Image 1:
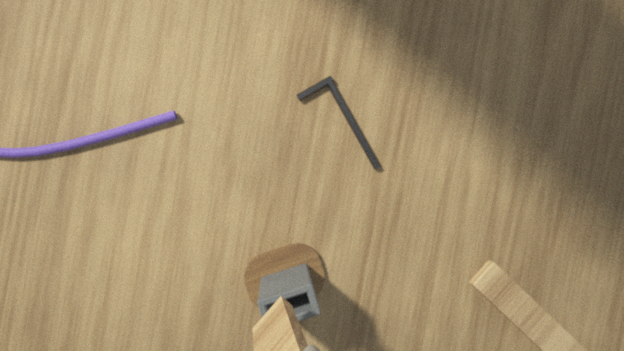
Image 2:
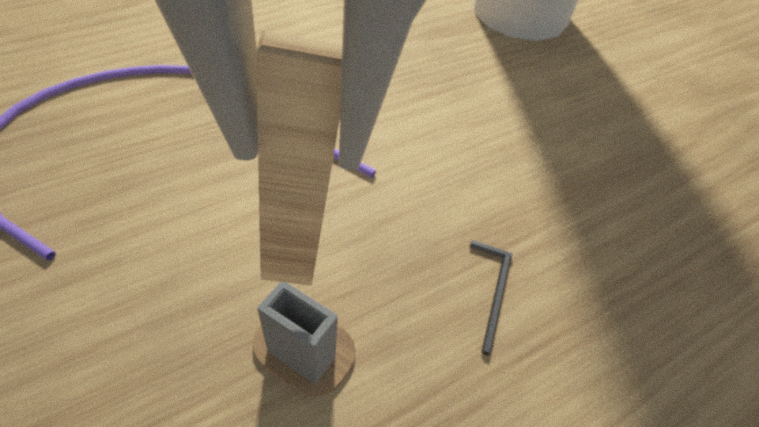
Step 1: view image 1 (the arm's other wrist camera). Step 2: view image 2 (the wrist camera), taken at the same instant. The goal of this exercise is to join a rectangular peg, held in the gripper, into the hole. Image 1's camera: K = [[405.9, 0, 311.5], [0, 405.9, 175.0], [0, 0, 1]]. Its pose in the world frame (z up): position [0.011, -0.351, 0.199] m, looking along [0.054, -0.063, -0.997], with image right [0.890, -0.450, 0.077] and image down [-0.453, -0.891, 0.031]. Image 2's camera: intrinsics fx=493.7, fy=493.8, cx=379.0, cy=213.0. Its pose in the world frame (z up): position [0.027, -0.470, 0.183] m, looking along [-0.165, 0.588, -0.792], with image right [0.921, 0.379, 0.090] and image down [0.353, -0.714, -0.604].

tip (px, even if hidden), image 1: (272, 316)
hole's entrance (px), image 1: (289, 308)
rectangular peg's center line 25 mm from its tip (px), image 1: (277, 341)
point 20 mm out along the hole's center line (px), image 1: (290, 327)
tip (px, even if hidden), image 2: (287, 275)
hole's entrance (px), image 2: (297, 311)
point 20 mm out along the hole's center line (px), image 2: (294, 282)
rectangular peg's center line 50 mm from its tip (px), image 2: (294, 179)
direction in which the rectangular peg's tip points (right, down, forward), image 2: [-0.19, 0.56, 0.81]
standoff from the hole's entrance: 13 mm
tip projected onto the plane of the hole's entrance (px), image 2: (289, 294)
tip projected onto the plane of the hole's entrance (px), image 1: (272, 304)
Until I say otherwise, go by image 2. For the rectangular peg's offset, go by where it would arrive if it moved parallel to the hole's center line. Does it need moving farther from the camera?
No.
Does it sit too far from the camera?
Yes.
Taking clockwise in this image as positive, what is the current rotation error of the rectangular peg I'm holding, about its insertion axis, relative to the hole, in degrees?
-30°
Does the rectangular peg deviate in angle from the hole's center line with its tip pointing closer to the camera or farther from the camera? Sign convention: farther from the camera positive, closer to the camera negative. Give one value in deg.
3
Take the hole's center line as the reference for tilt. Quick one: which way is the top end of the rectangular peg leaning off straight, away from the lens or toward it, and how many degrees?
Toward the lens, 3°
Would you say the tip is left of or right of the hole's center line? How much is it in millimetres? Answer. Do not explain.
left, 2 mm
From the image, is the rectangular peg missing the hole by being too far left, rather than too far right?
Yes
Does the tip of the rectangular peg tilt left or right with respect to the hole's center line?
left
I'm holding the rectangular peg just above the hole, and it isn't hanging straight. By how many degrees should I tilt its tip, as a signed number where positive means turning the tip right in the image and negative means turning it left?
5°
